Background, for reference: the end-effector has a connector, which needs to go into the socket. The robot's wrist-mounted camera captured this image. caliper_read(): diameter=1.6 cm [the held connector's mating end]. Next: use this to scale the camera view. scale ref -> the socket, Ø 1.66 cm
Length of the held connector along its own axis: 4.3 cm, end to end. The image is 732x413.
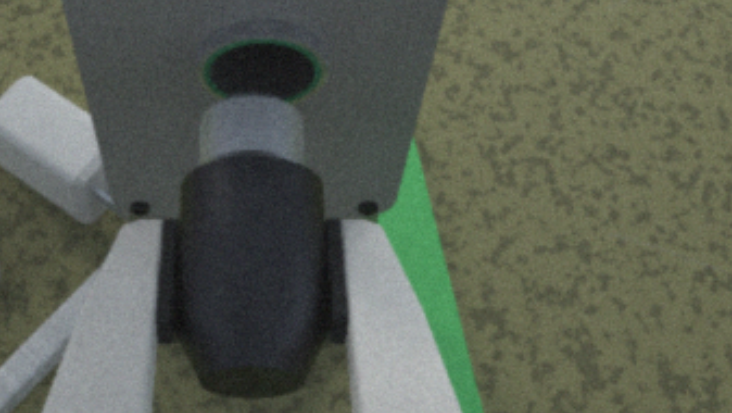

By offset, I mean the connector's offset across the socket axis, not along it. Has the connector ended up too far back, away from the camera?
Yes
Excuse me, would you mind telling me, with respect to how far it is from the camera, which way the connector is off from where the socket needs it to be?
Too far from the camera
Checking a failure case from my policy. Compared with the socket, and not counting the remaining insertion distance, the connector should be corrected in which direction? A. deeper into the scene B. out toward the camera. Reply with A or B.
B
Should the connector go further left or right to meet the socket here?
right
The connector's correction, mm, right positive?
2 mm
